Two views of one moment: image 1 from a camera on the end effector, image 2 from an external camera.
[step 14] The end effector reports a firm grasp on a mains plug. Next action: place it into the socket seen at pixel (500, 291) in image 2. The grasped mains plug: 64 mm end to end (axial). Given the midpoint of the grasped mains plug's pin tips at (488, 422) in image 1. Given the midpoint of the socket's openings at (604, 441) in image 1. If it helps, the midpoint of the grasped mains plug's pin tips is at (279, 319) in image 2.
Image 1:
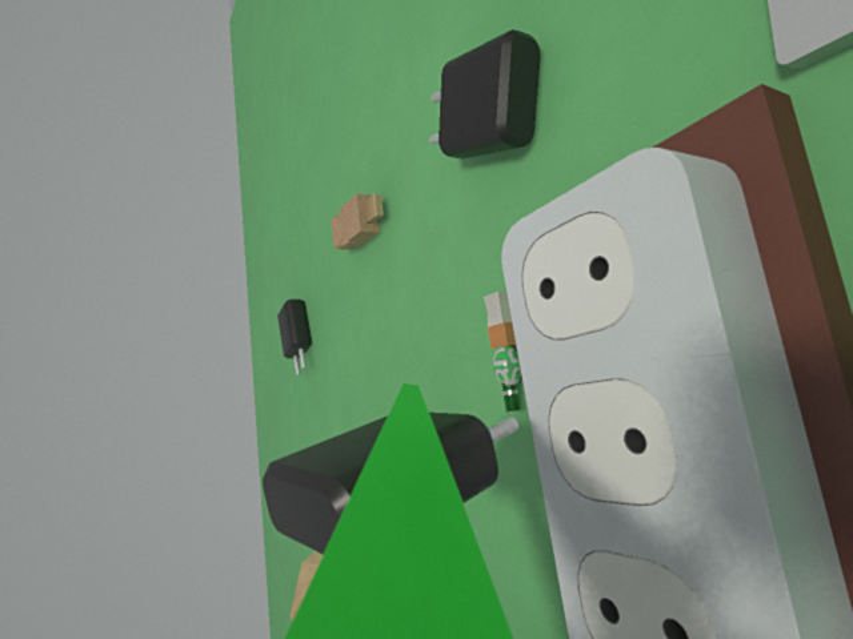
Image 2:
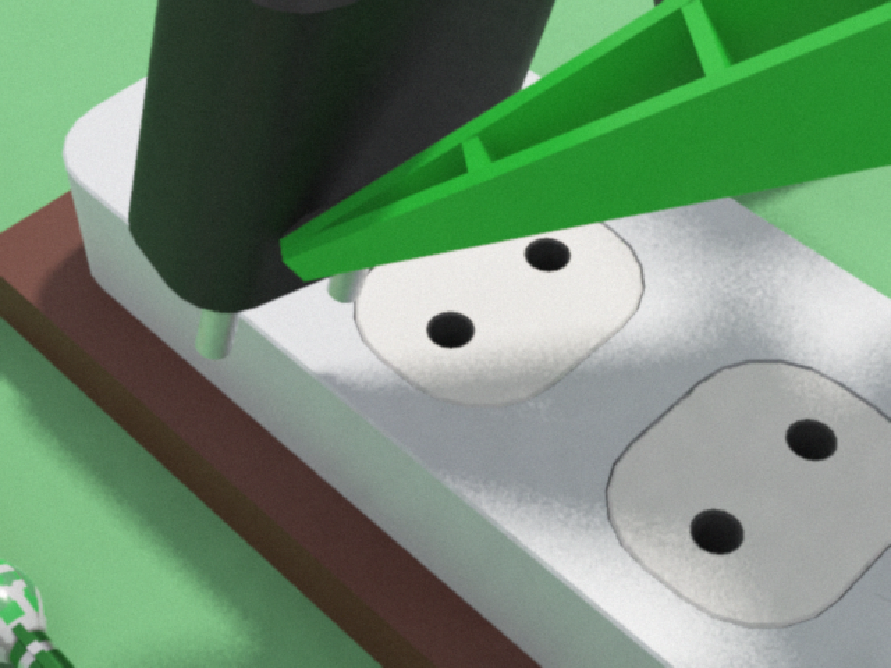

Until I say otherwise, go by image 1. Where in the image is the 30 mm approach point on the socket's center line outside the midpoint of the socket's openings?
(516, 463)
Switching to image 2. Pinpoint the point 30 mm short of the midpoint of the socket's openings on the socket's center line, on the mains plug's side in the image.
(510, 125)
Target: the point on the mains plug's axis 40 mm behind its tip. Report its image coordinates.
(344, 77)
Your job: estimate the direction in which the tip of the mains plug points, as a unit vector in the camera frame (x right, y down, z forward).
[-0.24, 0.61, 0.76]
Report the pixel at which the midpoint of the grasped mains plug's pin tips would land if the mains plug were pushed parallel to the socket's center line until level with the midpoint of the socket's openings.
(286, 384)
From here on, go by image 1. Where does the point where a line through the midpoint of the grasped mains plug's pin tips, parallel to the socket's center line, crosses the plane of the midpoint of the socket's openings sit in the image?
(520, 415)
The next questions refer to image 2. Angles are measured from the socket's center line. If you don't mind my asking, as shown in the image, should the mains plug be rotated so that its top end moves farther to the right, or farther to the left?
Its top end should move 13.3° farther to the left.
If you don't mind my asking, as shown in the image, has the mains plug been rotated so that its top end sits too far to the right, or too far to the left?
Its top end sits 13.3° too far to the right.
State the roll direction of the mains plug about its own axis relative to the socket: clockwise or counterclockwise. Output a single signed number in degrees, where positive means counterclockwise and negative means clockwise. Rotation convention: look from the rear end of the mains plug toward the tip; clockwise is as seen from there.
-7.8
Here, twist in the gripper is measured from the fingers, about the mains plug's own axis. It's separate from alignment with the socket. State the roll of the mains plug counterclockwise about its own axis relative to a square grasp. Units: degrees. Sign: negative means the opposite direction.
28.5
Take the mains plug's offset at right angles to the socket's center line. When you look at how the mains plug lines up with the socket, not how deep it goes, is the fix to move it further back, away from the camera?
Yes
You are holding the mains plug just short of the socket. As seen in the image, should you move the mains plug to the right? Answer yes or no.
Yes
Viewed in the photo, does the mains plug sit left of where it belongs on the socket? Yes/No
Yes
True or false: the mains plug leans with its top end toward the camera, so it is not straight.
True
